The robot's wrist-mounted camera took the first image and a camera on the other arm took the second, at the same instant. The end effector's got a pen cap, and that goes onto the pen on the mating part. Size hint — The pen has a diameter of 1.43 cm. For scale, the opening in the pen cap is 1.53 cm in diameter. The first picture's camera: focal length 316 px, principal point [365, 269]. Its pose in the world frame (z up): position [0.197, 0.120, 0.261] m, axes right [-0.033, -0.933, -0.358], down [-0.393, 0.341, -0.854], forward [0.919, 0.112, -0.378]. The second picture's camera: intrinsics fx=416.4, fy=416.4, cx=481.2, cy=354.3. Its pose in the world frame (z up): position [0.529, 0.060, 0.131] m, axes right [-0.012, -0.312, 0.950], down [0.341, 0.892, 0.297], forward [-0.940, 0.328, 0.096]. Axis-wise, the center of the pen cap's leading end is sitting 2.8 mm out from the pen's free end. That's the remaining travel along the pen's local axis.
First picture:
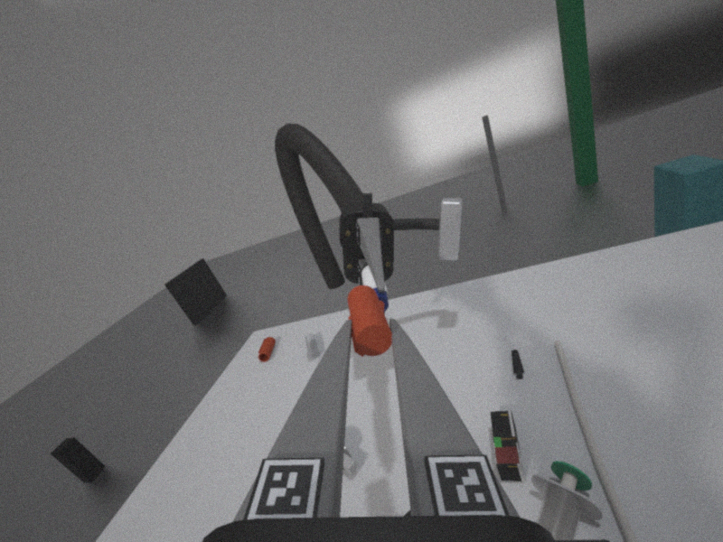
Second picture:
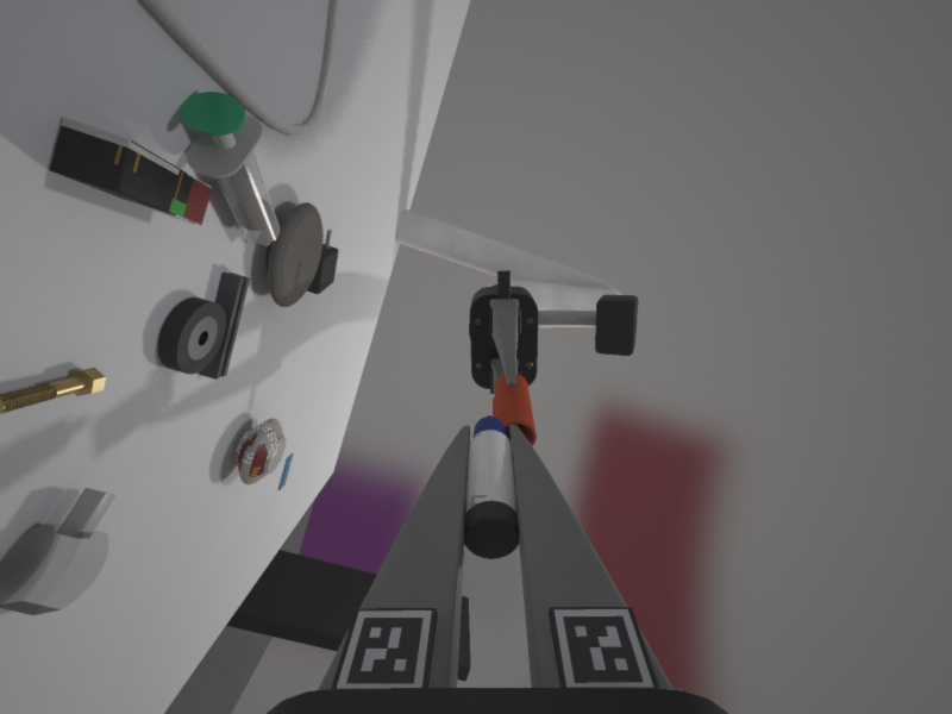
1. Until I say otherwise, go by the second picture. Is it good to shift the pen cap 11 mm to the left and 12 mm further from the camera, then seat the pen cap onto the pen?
Not yet. That move goes the wrong way. Tilt the pen cap's tail end 4° further from the camera, pivoting on its leading end. Move the pen cap 11 mm to the left and 12 mm nearer to the camera. Then slide it straight on.
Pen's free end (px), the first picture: [380, 311]
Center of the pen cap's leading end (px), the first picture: [362, 298]
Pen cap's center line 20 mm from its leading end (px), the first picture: [367, 315]
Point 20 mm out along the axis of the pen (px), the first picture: [384, 329]
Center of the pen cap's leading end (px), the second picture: [516, 437]
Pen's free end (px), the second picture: [489, 419]
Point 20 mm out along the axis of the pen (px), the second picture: [489, 397]
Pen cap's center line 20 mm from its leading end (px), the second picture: [513, 412]
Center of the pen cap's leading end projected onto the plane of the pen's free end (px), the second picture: [516, 441]
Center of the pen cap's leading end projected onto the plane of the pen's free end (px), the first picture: [361, 296]
